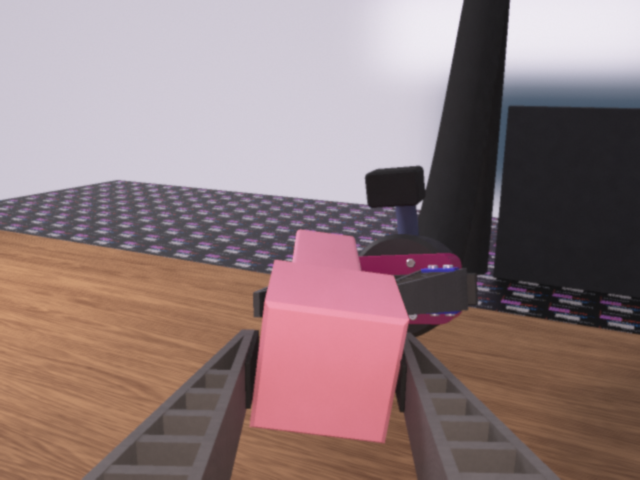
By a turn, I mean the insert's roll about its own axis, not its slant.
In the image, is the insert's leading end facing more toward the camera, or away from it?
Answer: Away
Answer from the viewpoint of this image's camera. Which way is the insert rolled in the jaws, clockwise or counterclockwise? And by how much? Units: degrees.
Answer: 7° clockwise
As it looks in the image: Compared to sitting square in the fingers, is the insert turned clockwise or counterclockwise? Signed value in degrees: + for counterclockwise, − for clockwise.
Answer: -7
